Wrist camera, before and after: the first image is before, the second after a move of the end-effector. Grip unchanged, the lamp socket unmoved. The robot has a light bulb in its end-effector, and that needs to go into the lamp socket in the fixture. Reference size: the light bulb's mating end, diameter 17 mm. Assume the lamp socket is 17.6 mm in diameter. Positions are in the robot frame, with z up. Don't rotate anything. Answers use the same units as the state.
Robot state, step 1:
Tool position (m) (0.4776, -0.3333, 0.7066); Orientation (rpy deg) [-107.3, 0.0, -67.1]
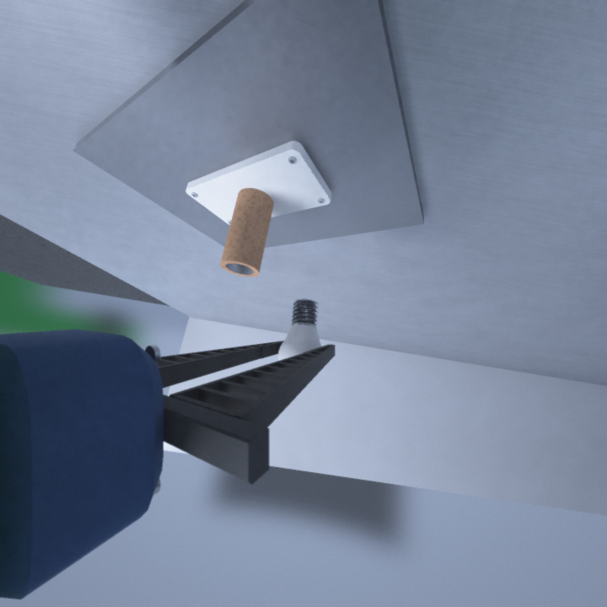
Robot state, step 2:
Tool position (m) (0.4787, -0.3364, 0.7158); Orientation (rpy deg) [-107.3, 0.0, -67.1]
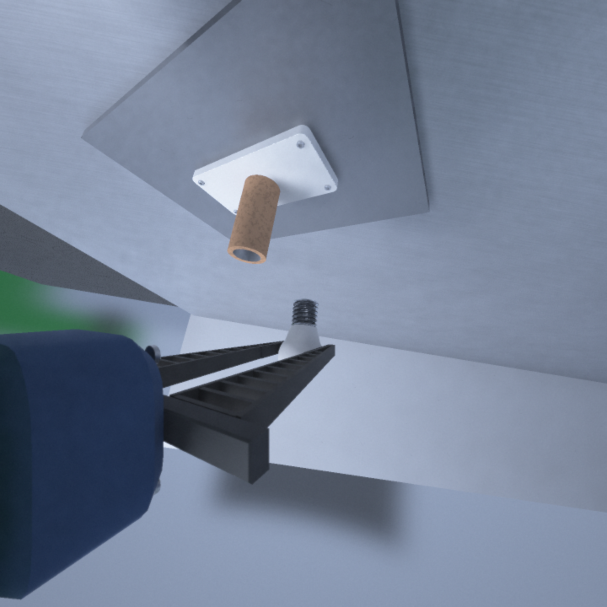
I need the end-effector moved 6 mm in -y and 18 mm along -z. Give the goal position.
(0.4787, -0.3424, 0.6978)
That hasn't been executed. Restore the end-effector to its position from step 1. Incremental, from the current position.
(-0.0011, 0.0031, -0.0092)
